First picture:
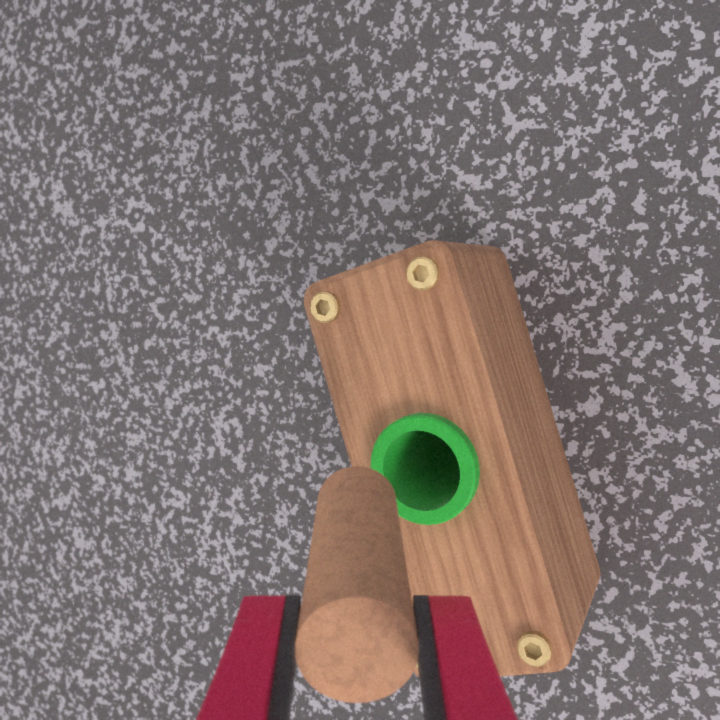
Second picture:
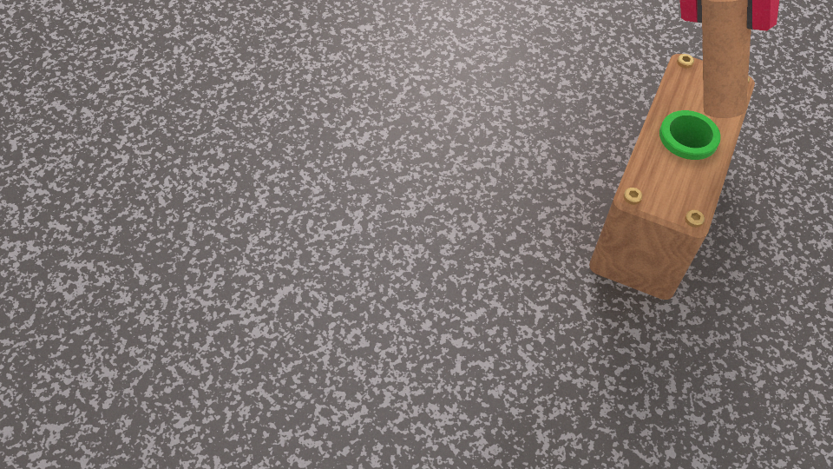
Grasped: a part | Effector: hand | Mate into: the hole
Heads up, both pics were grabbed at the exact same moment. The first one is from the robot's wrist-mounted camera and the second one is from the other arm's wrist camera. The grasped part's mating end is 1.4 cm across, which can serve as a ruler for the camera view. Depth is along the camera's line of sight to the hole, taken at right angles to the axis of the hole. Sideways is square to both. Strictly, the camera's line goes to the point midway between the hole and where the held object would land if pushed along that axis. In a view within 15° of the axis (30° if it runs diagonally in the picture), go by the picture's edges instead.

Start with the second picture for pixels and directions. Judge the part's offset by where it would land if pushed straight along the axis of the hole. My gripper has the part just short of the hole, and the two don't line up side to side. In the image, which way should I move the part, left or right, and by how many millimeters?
Left, 6.9 mm
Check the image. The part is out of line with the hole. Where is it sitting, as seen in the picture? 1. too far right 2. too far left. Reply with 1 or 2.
1
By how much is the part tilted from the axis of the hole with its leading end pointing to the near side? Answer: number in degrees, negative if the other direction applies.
16
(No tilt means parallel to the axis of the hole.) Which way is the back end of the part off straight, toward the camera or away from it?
Away from the camera, by 16°.
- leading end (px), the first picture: (356,502)
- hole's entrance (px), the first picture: (420,470)
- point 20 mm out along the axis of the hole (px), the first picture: (376,501)
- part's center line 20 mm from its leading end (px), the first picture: (356,566)
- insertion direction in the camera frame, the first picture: [0.42, -0.11, 0.90]
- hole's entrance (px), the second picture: (691,131)
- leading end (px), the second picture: (724,109)
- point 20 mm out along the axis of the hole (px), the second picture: (709,90)
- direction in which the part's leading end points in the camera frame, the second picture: [0.17, 0.84, 0.51]
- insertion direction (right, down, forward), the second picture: [-0.04, 0.57, 0.82]
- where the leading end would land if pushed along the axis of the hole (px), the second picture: (711,136)
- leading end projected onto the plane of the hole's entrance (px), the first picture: (388,481)
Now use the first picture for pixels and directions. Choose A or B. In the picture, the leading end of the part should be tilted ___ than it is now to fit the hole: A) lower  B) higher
A
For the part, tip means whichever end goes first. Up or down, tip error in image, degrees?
Up 9°
